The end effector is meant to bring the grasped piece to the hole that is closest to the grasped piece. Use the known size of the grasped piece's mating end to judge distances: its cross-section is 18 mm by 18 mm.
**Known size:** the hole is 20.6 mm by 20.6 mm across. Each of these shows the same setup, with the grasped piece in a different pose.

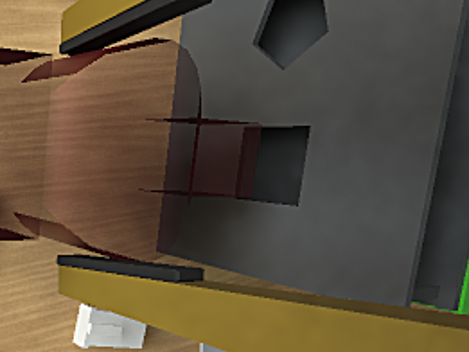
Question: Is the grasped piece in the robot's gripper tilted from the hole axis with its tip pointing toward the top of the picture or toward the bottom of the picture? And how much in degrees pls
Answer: 0°

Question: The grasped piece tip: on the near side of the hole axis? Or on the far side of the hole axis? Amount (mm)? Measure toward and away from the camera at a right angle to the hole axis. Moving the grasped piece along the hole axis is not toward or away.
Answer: near side, 0.8 mm

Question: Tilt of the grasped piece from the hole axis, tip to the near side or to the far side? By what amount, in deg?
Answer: 0°

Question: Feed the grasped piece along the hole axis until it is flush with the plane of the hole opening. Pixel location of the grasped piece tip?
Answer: [272, 161]

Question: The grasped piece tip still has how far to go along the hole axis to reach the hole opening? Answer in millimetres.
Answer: 16.2 mm

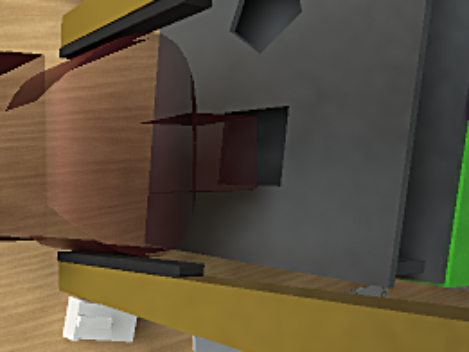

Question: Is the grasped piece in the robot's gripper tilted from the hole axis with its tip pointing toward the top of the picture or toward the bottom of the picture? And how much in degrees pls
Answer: up, 1°

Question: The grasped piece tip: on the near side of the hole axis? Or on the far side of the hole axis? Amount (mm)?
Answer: near side, 3.9 mm

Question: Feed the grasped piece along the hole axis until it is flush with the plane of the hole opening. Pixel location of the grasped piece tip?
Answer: [261, 158]

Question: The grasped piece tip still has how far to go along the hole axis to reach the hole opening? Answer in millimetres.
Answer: 11.9 mm

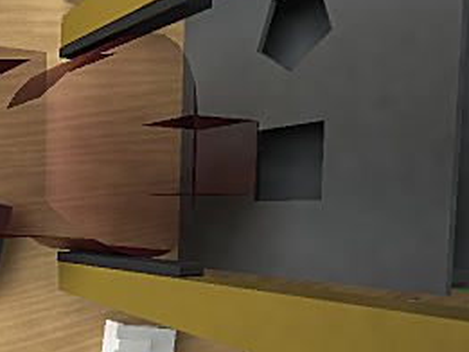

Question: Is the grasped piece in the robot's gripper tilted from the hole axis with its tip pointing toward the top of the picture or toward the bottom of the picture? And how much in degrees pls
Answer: 0°

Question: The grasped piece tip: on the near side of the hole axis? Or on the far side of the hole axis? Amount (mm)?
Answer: 0.0 mm

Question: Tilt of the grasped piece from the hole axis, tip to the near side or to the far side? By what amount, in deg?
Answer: 0°

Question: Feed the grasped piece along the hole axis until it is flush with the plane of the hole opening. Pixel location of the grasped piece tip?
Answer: [287, 163]

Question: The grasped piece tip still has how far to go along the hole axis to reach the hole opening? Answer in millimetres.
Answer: 21.6 mm

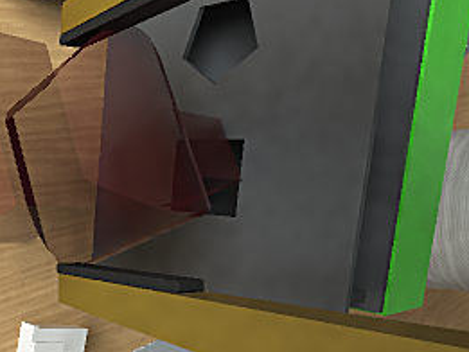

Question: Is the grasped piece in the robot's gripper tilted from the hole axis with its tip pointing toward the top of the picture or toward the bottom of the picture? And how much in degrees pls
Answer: down, 2°

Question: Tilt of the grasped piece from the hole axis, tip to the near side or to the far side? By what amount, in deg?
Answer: far side, 1°

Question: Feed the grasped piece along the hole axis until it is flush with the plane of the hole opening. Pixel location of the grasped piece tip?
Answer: [206, 164]

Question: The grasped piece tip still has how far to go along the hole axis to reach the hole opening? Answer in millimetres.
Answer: 1.2 mm

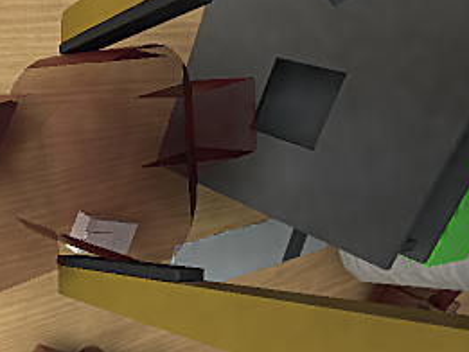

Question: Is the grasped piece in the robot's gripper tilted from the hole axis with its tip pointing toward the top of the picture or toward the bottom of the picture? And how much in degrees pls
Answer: up, 15°

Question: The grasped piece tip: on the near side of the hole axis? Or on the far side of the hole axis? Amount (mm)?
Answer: far side, 1.1 mm

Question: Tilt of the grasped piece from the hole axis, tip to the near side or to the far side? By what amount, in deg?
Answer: near side, 4°

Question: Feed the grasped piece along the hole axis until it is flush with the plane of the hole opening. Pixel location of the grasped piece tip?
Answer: [287, 117]

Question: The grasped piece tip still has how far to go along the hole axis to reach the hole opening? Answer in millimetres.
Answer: 26.4 mm

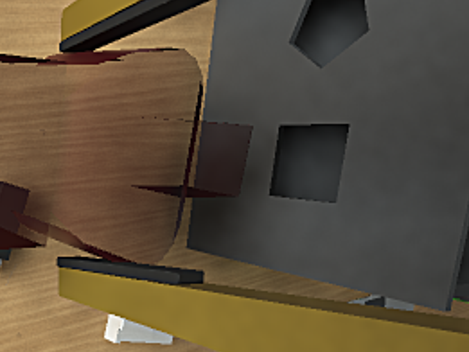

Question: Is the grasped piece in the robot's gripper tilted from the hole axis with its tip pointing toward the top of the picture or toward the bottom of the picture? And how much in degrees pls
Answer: up, 1°

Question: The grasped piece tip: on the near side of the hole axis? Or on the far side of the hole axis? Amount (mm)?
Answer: far side, 5.9 mm

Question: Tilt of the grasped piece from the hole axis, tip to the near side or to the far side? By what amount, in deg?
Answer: far side, 6°

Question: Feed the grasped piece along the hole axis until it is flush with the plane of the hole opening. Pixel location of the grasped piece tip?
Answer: [287, 160]

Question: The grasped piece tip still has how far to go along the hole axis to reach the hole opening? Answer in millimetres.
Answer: 26.8 mm

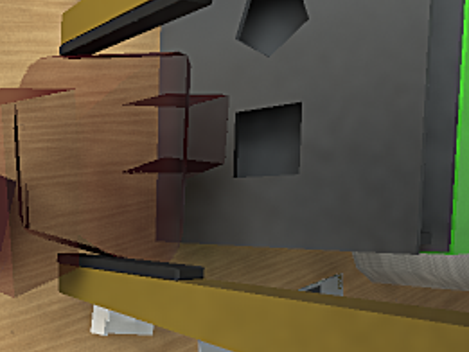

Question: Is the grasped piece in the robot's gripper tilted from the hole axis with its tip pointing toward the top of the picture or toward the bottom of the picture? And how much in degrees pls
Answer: up, 14°

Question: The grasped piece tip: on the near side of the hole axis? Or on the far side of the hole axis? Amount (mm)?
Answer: far side, 2.3 mm

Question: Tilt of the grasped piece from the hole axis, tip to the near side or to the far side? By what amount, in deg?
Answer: far side, 8°

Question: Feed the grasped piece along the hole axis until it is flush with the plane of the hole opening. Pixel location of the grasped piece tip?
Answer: [260, 135]

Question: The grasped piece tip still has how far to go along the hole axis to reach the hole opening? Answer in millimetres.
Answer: 30.2 mm
